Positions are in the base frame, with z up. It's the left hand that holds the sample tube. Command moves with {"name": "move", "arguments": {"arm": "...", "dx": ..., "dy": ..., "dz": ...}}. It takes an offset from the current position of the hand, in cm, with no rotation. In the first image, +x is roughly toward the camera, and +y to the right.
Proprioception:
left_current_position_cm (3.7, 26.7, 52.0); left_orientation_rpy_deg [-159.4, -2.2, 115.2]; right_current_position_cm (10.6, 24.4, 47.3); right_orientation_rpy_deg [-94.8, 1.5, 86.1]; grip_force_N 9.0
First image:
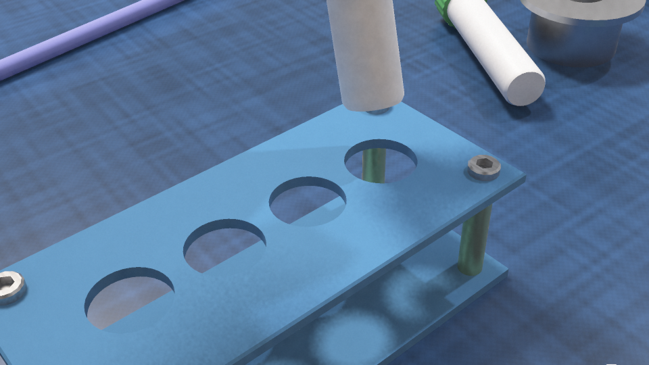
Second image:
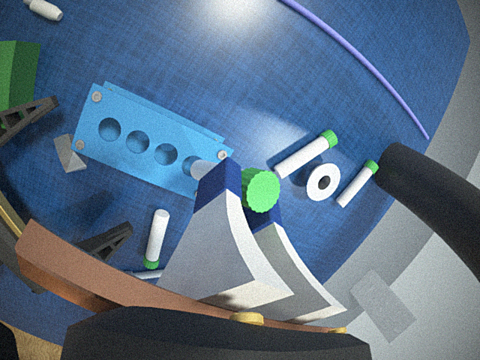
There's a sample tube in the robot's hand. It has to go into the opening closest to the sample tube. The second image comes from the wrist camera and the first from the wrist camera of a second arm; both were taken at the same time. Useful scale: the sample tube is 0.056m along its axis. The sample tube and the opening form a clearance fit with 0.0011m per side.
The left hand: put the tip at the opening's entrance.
{"name": "move", "arguments": {"arm": "left", "dx": 0.3, "dy": 0.1, "dz": -1.0}}
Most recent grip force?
9.0 N
